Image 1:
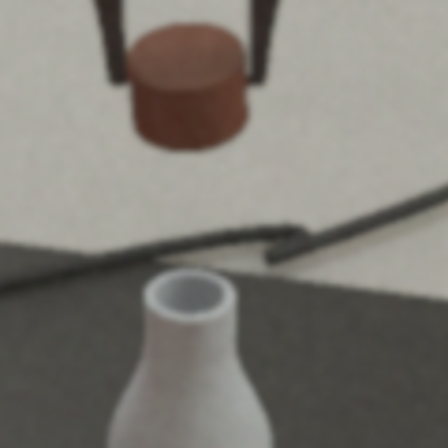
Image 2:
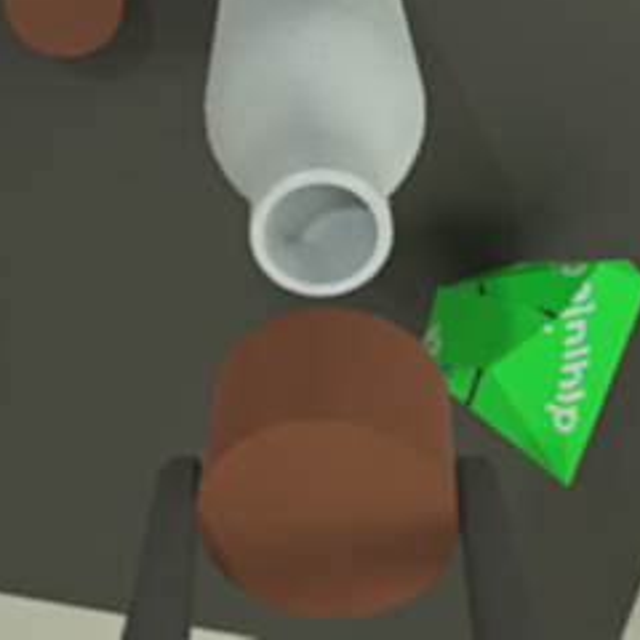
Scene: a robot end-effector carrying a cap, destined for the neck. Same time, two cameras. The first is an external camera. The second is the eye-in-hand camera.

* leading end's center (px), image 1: [190, 119]
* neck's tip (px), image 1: [189, 294]
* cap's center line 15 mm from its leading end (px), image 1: [186, 66]
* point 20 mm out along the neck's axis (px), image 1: [189, 223]
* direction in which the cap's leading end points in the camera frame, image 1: [0.10, 0.78, 0.62]
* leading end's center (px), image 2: [331, 401]
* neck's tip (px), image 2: [320, 234]
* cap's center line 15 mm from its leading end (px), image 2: [327, 500]
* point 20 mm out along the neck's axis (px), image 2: [324, 307]
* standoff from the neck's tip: 46.1 mm
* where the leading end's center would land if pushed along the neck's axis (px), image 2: [322, 211]
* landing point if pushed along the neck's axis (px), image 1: [190, 285]
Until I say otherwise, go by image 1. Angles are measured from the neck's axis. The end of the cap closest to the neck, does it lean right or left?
It leans right.
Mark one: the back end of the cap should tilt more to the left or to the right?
right
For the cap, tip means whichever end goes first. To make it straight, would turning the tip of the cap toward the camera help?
Yes
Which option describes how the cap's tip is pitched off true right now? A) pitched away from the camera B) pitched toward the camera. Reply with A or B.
A
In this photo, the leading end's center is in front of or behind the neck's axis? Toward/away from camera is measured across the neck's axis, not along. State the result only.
behind
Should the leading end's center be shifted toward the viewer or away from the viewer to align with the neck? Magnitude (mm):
toward, 4.0 mm
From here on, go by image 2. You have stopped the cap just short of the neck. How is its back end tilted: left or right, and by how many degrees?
Left, 4°
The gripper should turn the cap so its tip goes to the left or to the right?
So the tip goes to the left.
